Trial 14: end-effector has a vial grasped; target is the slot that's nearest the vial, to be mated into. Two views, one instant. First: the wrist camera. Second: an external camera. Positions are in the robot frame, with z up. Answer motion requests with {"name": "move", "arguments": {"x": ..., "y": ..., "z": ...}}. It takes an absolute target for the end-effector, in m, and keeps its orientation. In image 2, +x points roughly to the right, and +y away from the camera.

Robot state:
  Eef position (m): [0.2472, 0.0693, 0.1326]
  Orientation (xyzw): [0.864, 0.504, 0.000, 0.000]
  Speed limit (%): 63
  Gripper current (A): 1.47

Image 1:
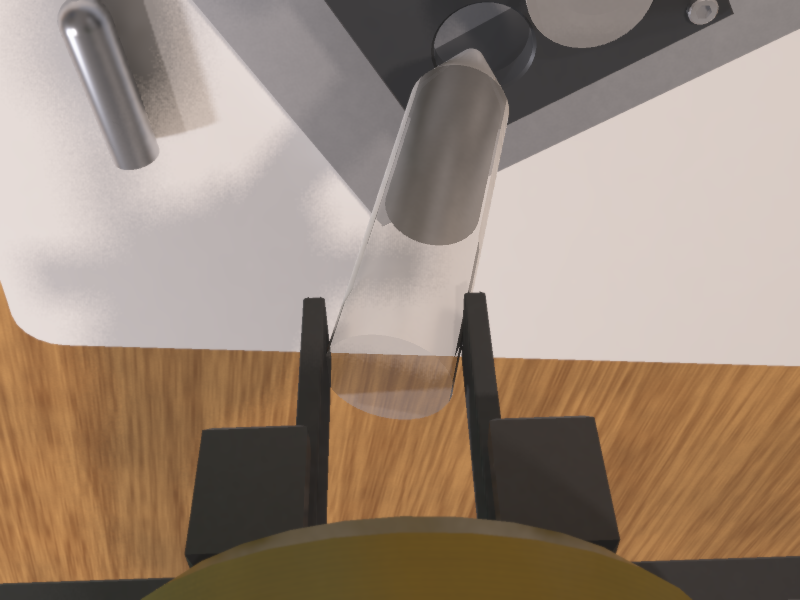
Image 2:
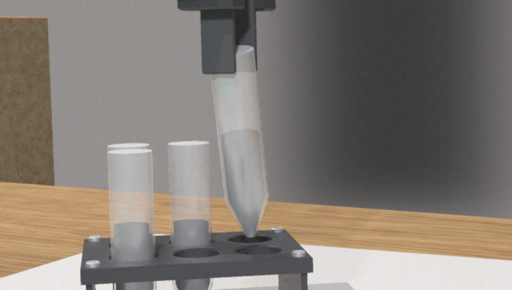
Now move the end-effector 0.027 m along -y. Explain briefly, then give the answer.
Now at [0.2472, 0.0693, 0.1326]
Move by [0.0000, -0.0270, 0.0000]
x: 0.2472 + 0.0000 = 0.2472
y: 0.0693 - 0.0270 = 0.0423
z: 0.1326 + 0.0000 = 0.1326
Final answer: {"name": "move", "arguments": {"x": 0.2472, "y": 0.0423, "z": 0.1326}}
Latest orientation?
[0.864, 0.504, 0.000, 0.000]
